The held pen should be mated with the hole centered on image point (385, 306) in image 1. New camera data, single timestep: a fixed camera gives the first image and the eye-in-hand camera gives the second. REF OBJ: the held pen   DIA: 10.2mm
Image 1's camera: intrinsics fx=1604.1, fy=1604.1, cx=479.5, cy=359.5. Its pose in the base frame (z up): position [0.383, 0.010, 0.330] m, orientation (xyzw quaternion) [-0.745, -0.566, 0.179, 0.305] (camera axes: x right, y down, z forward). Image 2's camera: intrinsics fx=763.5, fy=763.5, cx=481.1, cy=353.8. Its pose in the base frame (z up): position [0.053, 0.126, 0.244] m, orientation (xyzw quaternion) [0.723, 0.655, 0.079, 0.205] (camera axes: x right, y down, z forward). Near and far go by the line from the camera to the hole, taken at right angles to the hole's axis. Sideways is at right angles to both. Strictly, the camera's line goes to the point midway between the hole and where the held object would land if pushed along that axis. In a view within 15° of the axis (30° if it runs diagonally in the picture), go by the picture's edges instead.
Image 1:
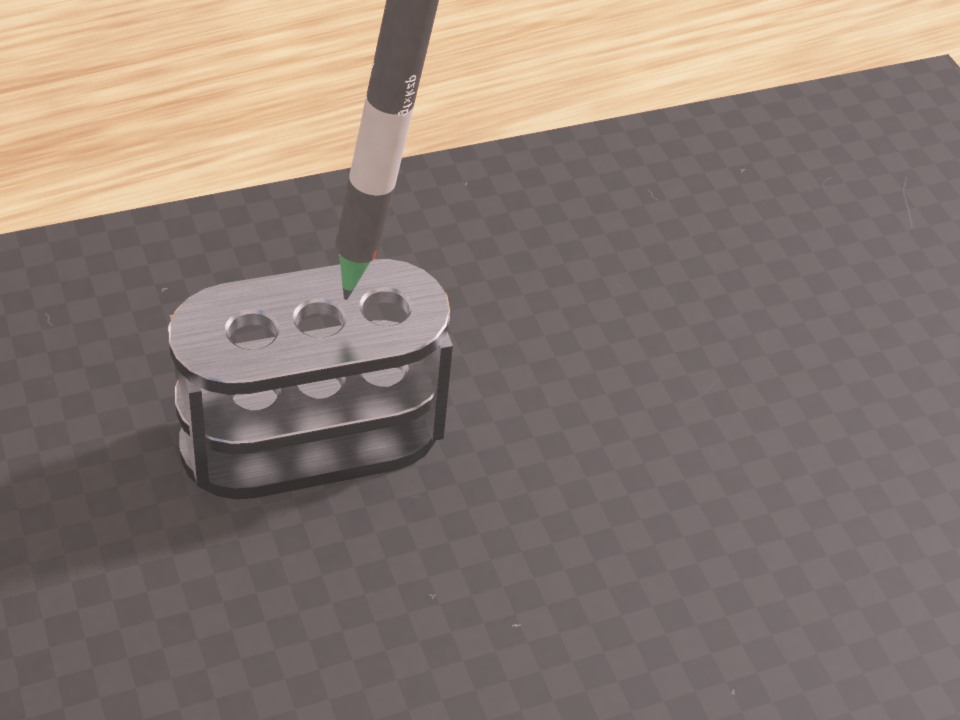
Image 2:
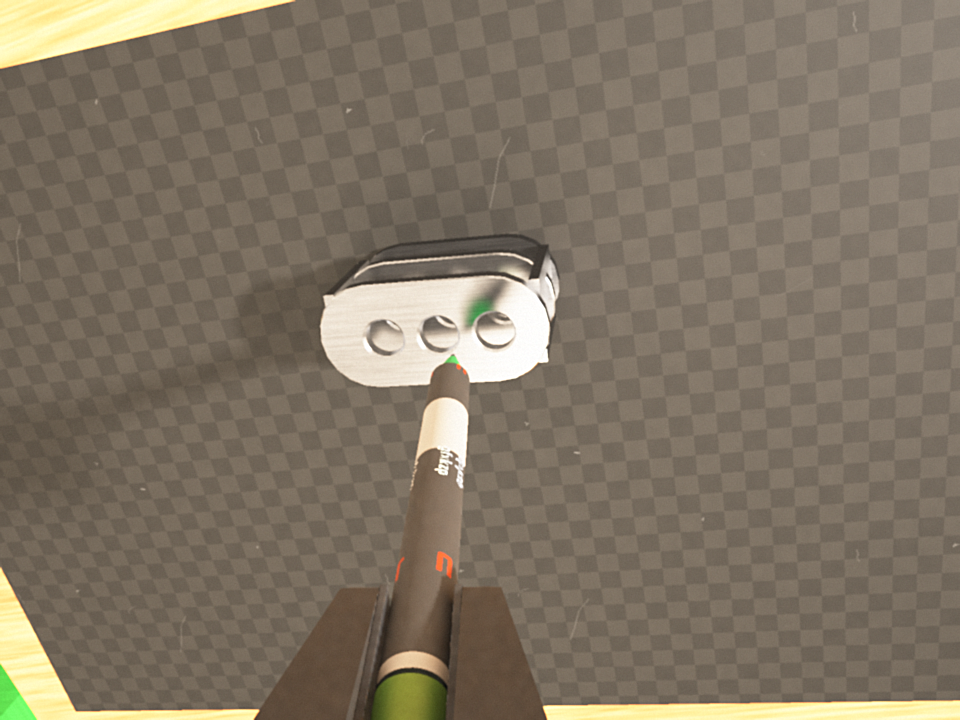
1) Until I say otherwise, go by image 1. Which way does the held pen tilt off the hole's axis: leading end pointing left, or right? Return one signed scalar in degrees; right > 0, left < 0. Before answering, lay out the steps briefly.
Leading end at [345, 298]
50 mm back along its center line: [382, 134]
If it were straight, that would be at [349, 136]
The difference has a component of 33.0 px right
At about 4.73 px/mm, that's 33.0 / 4.73 = 7.0 mm
Its tail end leans asin(7.0 / 50) = 8° that way, so its leading end points left
=> -8

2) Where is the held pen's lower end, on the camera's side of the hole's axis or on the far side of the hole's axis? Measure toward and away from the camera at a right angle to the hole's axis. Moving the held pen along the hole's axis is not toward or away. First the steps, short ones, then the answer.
Image 1: leading end at [345, 298], hole at [385, 306]
Image 2: leading end at [453, 354], hole at [494, 332]
Let g be the gap along the axis, d the offset away from image 1's camera, and s the offset to the right in image 1
s ≈ -9.6 mm
In image 1 it looks 1.4 mm out along the axis: 0.68 g + 0.73 d + 0.01 s = 1.4
In image 2 it looks 9.9 mm out along the axis: 0.4 g - 0.9 d - 0.16 s = 9.9
Solving: g = 8.2 mm, d = -5.6 mm
=> camera's side

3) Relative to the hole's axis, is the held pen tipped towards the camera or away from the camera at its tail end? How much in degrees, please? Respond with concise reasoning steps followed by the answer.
Leading end at [345, 298]
50 mm back along its center line: [382, 134]
If it were straight, that would be at [349, 136]
The difference has a component of 5.4 px away from the camera
At about 3.12 px/mm, that's 5.4 / 3.12 = 1.7 mm
Its tail end leans asin(1.7 / 50) = 2° that way, so its leading end points towards the camera
=> 2 degrees away

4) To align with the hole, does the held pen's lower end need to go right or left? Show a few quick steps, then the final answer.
Leading end at [345, 298], hole at [385, 306]
Gap along the axis ≈ 8.3 mm
Pushed straight in, it lands at [345, 322]
Its miss has a component of 40.0 px left
Scale that way ≈ 4.17 px/mm
Offset = 40.0 / 4.17 = 9.6 mm
=> right

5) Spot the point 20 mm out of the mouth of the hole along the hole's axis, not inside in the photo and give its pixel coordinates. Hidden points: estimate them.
[388, 247]

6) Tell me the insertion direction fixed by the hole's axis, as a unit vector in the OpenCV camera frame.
[-0.08, 0.66, 0.75]

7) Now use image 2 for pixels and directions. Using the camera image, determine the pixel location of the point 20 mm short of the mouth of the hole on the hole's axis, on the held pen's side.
[483, 360]

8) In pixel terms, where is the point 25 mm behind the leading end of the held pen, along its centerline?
[448, 394]

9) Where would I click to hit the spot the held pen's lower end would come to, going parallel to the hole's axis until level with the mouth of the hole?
[458, 343]

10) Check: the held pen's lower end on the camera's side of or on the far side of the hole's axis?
far side

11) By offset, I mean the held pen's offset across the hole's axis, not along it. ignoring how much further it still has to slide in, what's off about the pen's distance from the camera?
it's too far
